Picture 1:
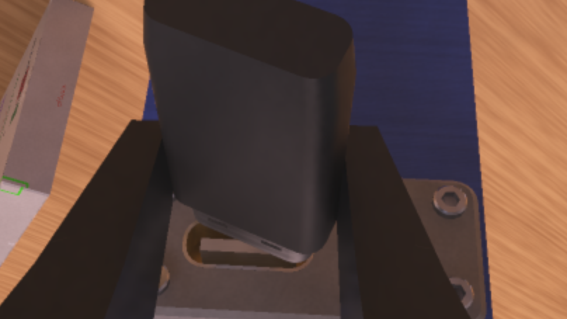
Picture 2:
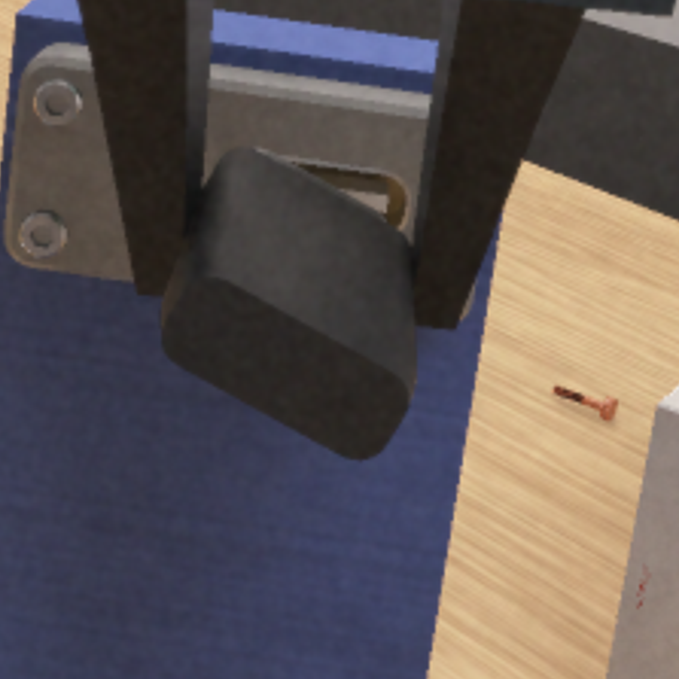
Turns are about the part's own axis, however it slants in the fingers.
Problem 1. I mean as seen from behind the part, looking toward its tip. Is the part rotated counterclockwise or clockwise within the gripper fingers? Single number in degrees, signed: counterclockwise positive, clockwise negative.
-23.9
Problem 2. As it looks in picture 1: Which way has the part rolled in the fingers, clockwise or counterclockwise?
Clockwise
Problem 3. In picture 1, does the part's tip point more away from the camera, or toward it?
Away
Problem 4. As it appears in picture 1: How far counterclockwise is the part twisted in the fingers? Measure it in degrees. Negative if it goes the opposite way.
-23.9
